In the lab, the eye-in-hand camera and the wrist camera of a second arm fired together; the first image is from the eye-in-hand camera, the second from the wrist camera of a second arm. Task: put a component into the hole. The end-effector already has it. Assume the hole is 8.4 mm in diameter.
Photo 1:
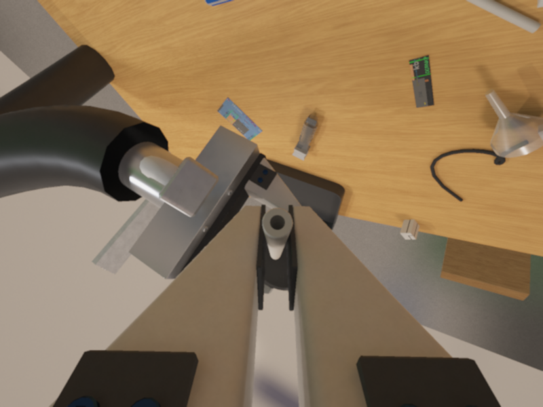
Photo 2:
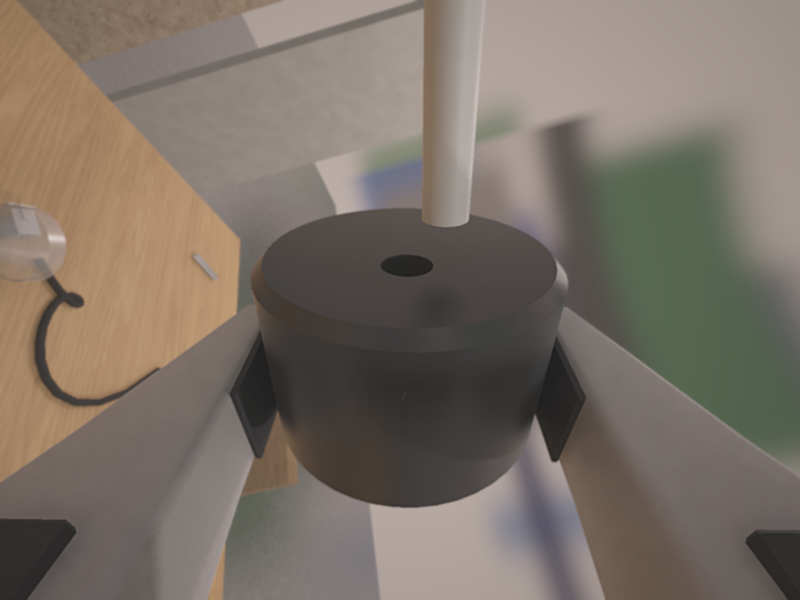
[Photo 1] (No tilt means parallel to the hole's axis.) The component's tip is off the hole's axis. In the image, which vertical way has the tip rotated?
Down
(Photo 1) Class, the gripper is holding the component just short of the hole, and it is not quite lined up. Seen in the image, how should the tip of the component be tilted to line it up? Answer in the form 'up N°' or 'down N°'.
up 2°
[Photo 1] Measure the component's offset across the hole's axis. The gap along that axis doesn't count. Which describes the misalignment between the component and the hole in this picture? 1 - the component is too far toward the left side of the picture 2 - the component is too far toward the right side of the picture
1
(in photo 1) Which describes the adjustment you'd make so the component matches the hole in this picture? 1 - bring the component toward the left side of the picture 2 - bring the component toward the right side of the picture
2
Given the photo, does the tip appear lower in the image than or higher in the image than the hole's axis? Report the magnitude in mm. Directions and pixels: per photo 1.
lower, 5.3 mm
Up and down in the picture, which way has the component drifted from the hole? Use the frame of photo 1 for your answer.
Down
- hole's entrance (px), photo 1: (278, 246)
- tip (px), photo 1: (275, 254)
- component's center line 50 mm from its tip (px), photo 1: (275, 248)
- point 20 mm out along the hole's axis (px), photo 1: (278, 245)
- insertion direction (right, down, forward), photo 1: [0.01, 0.22, 0.98]
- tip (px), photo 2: (445, 218)
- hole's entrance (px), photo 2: (406, 265)
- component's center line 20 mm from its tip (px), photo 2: (451, 61)
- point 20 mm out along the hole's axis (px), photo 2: (409, 126)
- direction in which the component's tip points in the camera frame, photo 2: [0.02, 0.85, 0.52]
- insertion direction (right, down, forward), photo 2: [-0.01, 0.86, 0.50]
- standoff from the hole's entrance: 7.3 mm
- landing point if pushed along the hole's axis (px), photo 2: (442, 262)
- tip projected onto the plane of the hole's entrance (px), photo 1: (275, 254)
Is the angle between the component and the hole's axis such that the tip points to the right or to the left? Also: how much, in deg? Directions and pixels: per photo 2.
right, 2°
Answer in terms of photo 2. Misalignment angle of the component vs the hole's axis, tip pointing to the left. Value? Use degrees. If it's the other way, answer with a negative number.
-2
